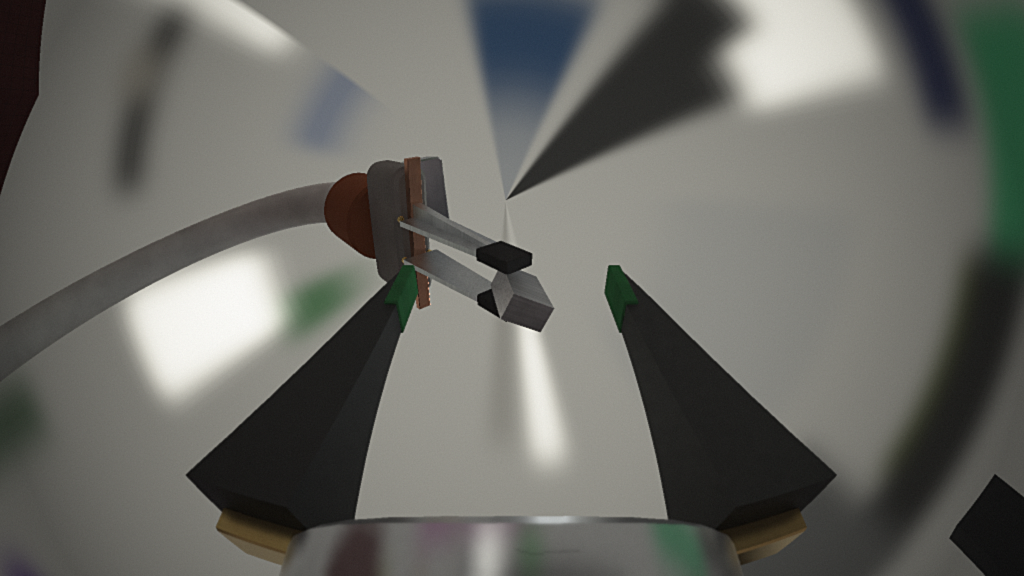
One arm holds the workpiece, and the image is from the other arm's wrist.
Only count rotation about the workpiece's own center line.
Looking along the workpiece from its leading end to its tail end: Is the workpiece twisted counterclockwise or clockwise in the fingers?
Clockwise
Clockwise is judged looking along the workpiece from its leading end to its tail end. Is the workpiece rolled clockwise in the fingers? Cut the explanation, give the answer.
Yes
